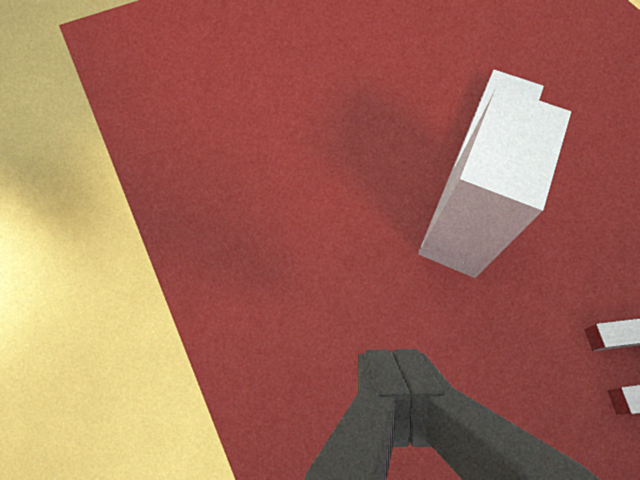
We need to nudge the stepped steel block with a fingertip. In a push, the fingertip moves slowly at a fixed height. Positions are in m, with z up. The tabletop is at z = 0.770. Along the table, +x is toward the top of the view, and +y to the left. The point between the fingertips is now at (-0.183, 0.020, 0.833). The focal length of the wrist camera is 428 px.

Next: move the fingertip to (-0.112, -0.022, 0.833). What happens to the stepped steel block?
It slides along with almost no turn.

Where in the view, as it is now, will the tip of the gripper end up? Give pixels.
(485, 180)

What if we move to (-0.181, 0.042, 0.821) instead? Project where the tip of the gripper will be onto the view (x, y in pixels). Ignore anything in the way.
(318, 370)

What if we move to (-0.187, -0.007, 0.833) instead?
(476, 382)
